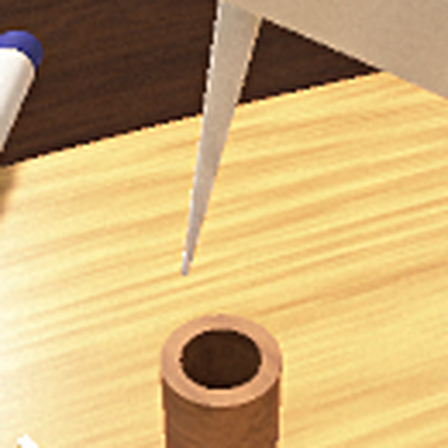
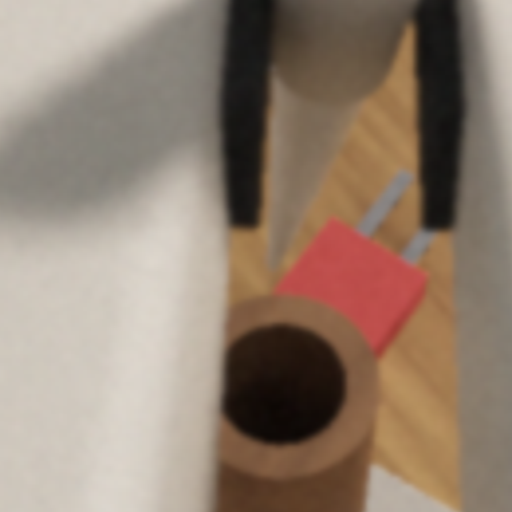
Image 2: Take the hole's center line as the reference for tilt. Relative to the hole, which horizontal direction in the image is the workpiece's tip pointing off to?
Left

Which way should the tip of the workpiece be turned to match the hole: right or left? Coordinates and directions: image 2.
Right

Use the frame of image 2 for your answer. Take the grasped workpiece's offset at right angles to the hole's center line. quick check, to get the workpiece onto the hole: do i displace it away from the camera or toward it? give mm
toward the camera, 5 mm

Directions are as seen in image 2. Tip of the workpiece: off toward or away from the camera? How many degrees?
Away, 10°
